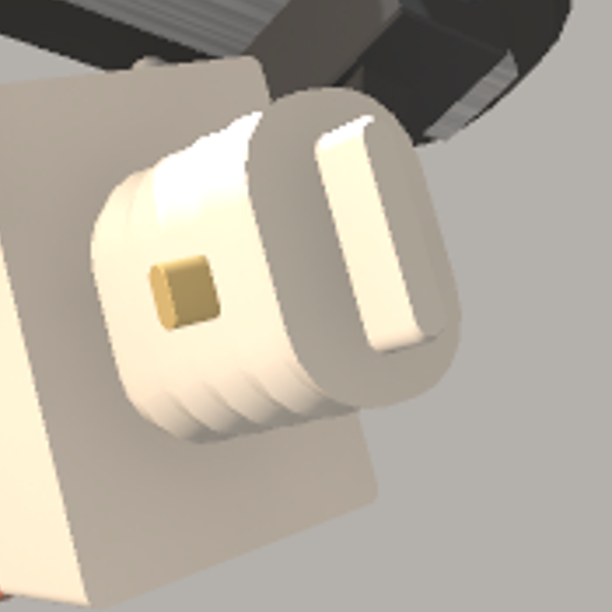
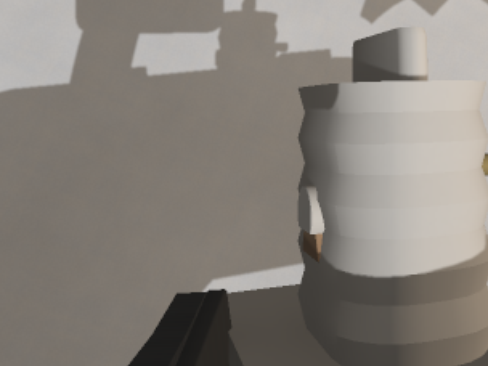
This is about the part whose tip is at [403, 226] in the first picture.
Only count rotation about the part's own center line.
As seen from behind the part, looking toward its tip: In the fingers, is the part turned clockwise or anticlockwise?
Clockwise

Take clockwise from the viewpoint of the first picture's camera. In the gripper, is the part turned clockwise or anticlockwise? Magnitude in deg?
23.5° anticlockwise

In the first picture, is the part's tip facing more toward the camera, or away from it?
Toward

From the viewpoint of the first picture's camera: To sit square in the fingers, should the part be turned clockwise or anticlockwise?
Clockwise
